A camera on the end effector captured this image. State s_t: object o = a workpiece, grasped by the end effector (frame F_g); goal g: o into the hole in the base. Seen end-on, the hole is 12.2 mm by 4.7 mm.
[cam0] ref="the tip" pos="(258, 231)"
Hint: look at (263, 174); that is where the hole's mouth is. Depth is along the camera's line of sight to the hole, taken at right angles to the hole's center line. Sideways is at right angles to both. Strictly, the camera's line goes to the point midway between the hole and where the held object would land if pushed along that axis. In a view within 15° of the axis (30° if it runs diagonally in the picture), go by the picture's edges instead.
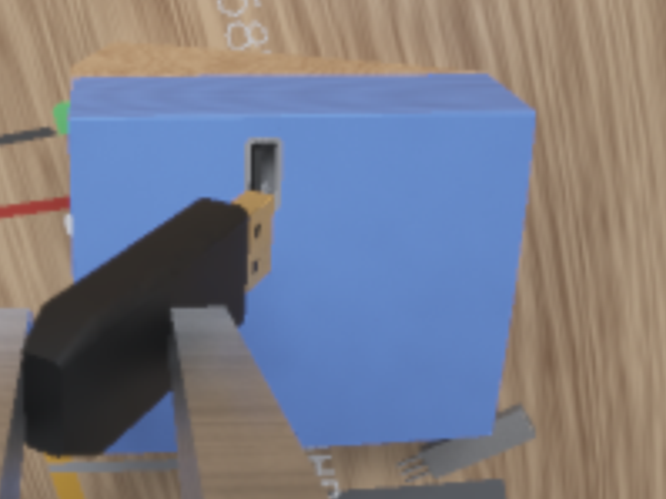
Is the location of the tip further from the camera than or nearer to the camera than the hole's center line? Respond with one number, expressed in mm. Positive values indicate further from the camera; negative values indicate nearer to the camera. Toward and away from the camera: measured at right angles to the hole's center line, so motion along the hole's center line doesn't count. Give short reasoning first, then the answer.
Tip at (258, 231), hole at (263, 174)
Gap along the axis ≈ 45.0 mm
Pushed straight in, it lands at (225, 135)
Its miss has a component of 50.5 px nearer to the camera
Scale that way ≈ 5.17 px/mm
Offset = 50.5 / 5.17 = 9.8 mm
So: -9.8
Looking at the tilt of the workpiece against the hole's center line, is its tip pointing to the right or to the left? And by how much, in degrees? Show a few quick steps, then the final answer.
Tip at (258, 231)
50 mm back along its center line: (61, 389)
If it were straight, that would be at (323, 420)
The difference has a component of 239.3 px to the left
At about 9.63 px/mm, that's 239.3 / 9.63 = 24.8 mm
Its back end leans asin(24.8 / 50) = 30° that way, so its tip points to the right
So: right, 30 degrees
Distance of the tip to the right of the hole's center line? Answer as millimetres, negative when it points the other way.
-3.9
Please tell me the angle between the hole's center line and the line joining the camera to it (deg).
21 degrees
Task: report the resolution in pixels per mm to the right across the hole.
5.4
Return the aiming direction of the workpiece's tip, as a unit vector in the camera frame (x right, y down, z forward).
[0.53, -0.28, 0.80]
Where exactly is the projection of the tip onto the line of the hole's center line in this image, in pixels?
(305, 278)
